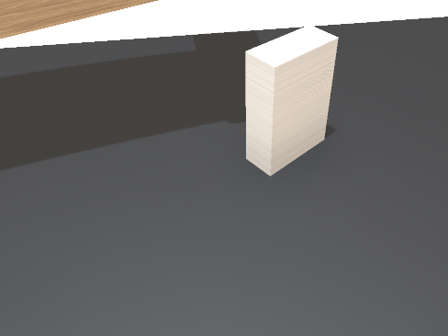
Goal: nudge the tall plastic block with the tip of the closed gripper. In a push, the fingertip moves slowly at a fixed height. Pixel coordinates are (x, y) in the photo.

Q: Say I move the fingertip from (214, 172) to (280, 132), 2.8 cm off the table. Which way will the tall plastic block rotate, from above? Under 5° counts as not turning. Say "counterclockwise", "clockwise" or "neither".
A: counterclockwise
